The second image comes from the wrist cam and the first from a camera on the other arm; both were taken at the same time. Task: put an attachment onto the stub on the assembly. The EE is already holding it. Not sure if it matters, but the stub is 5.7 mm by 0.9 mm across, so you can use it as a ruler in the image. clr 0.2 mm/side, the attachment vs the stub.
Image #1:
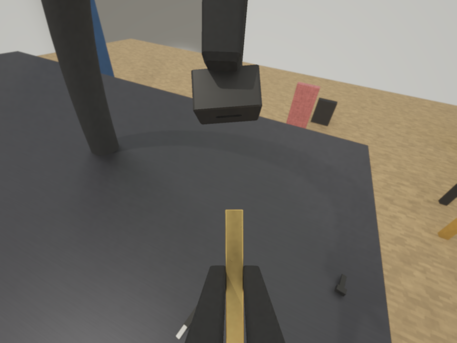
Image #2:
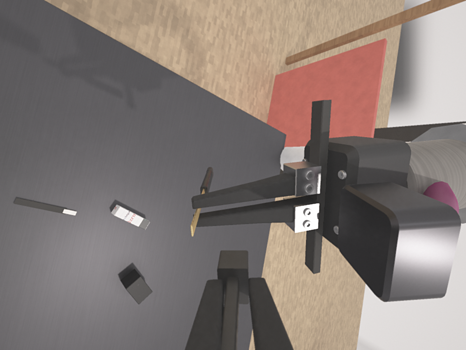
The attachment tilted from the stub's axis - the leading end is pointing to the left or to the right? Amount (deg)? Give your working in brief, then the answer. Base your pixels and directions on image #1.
Leading end at x=228, y=116
10 mm back along its center line: x=225, y=74
If it were straight, that would be at x=228, y=72
The difference has a component of 2.6 px to the left
At about 4.3 px/mm, that's 2.6 / 4.3 = 0.6 mm
Its rear end leans asin(0.6 / 10) = 3° that way, so its leading end points to the right
Answer: Right, 3°
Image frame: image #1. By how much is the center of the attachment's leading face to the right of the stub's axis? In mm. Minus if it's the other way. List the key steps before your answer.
Leading end at x=228, y=116, stub at x=234, y=209
Gap along the axis ≈ 25.1 mm
Pushed straight on, it lands at x=229, y=225
Its miss has a component of 4.9 px to the left
Scale that way ≈ 3.61 px/mm
Offset = 4.9 / 3.61 = 1.4 mm
Answer: -1.4
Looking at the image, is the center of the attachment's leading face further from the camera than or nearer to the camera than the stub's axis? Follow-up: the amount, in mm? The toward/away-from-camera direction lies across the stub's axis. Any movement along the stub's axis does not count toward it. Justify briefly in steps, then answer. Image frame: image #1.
Image #1: leading end at x=228, y=116, stub at x=234, y=209
Image #2: leading end at x=234, y=266, stub at x=191, y=231
Let g be the gap along the axis, d the offset away from image #1's camera, and s the offset to the right in image #1
s ≈ -1.4 mm
In image #1 it looks 21.2 mm out along the axis: 0.98 g + 0.18 d = 21.2
In image #2 it looks 18.6 mm across the axis (right is positive): -0.93 d - 0.37 s = 18.6
Solving: g = 25.2 mm, d = -19.4 mm
Answer: Nearer, 19.4 mm
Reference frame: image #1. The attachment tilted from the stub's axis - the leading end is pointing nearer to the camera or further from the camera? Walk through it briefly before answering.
If it were straight, the attachment would be seen about 104° from end-on
It's seen about 109° from end-on
Its rear end leans 109 - 104 = 5° further from the camera, so its leading end points nearer to the camera
Answer: Nearer
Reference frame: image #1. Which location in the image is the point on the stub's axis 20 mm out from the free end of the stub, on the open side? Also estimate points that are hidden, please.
x=233, y=147
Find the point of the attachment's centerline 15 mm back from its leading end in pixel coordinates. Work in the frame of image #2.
x=232, y=303
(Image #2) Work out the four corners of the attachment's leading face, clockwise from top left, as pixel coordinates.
x=220, y=249, x=248, y=249, x=248, y=282, x=222, y=282
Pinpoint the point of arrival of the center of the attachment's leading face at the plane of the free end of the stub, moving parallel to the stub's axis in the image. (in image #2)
x=233, y=231
